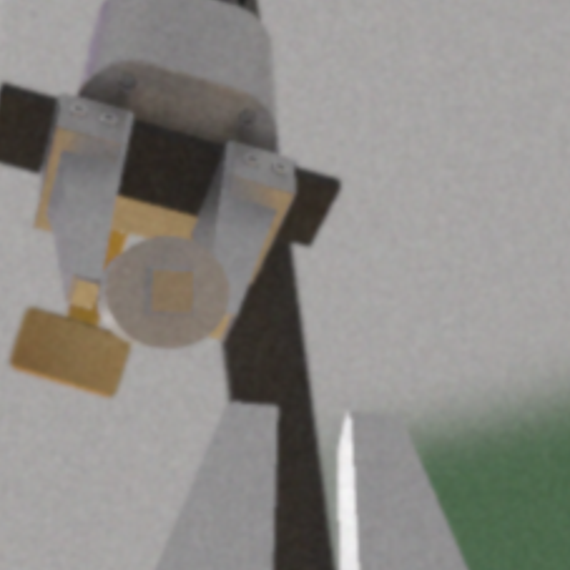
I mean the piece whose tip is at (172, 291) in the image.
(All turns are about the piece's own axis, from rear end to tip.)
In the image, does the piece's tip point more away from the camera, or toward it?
toward
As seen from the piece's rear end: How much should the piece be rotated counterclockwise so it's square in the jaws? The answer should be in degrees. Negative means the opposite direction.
+12
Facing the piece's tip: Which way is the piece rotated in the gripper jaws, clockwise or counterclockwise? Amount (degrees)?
counterclockwise, 12°
